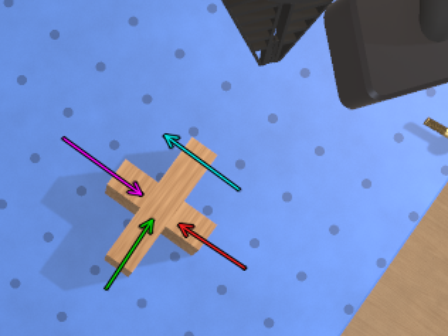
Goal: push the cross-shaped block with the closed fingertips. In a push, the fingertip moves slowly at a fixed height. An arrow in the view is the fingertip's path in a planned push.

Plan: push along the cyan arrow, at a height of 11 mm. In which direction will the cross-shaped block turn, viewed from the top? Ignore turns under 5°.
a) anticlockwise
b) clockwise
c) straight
a

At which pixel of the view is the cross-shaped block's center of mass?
(159, 208)
